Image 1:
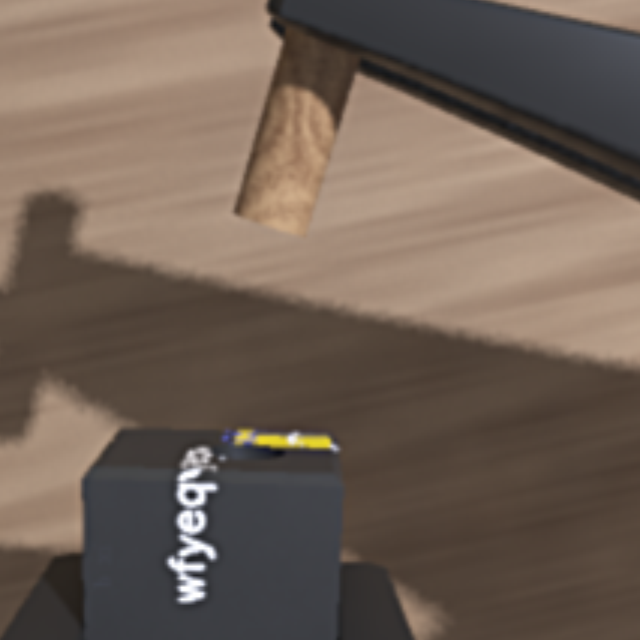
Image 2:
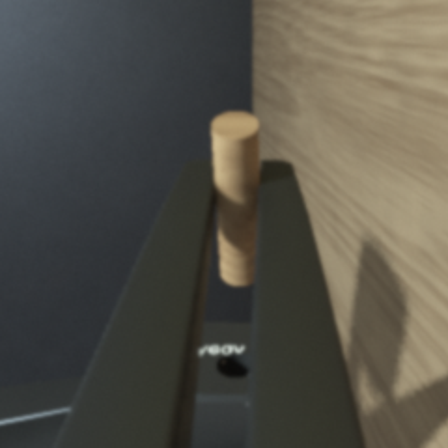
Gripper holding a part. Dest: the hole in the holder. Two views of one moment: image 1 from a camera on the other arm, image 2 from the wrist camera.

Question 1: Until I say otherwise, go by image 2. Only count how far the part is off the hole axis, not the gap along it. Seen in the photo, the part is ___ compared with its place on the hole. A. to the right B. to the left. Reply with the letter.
A
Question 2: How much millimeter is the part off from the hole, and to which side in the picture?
1.2 mm to the right
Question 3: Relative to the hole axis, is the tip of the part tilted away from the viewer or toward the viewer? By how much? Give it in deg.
away, 16°
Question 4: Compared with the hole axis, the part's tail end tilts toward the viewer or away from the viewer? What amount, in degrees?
toward, 16°
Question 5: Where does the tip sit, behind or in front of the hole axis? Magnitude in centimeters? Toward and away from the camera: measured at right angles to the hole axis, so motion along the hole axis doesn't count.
in front, 0.18 cm
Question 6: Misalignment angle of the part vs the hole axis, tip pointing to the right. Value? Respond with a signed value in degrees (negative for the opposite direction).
+1
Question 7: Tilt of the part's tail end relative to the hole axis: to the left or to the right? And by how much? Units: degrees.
left, 1°
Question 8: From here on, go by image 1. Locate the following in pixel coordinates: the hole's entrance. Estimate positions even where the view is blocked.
(247, 451)
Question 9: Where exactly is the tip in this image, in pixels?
(269, 225)
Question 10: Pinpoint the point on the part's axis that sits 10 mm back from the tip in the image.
(298, 126)
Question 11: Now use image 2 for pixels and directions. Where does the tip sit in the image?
(241, 270)
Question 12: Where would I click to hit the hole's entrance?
(236, 364)
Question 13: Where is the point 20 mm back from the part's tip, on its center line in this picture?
(237, 192)
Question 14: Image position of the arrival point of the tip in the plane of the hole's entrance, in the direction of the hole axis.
(242, 370)
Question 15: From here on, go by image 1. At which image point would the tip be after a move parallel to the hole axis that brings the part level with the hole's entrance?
(263, 449)
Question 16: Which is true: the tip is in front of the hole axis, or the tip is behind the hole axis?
behind
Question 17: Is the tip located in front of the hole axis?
no
